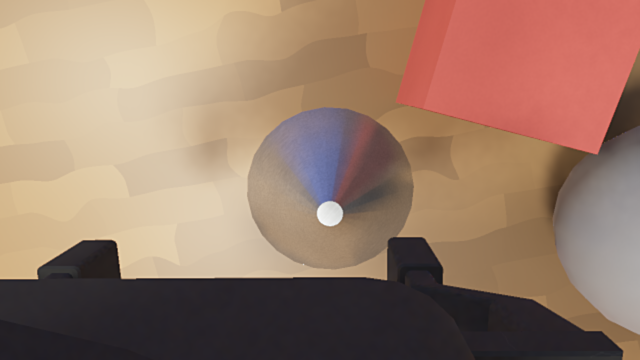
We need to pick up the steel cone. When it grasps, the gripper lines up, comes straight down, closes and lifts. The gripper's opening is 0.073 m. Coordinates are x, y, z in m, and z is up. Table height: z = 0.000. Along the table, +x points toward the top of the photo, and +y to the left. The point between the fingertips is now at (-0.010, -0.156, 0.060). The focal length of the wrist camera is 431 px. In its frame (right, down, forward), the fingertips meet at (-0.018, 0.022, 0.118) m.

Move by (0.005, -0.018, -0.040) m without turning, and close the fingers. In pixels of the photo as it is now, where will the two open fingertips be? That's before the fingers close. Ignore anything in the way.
(221, 206) and (423, 204)

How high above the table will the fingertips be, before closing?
0.019 m

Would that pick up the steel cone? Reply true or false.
false
